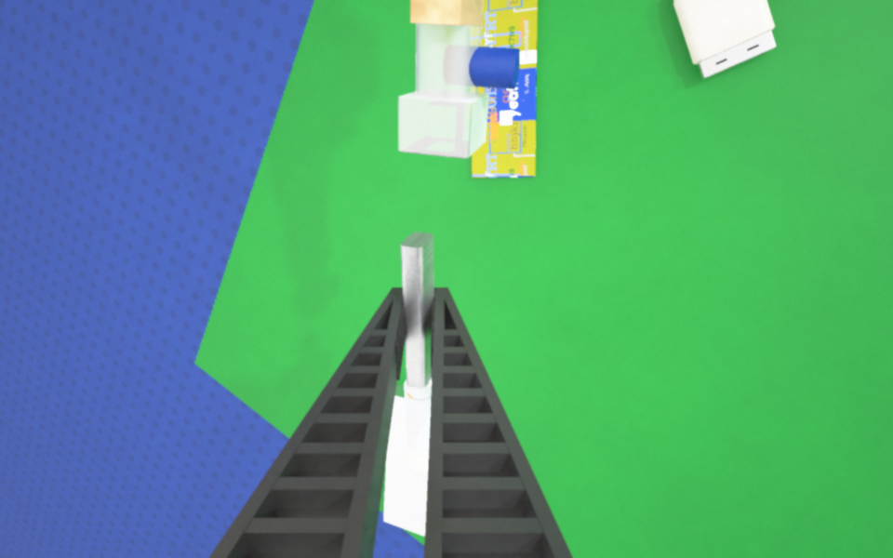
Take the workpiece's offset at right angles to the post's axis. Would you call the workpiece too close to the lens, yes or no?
No
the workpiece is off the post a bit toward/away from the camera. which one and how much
away, 3.7 mm
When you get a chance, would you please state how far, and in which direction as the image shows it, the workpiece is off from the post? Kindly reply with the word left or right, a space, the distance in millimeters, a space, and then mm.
right 7.1 mm
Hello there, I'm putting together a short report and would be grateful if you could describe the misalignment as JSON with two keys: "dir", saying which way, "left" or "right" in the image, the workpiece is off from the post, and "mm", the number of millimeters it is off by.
{"dir": "right", "mm": 7.1}
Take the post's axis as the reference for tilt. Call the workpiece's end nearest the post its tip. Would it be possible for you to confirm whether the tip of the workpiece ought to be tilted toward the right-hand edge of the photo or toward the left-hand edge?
It ought to be tilted toward the right-hand edge.
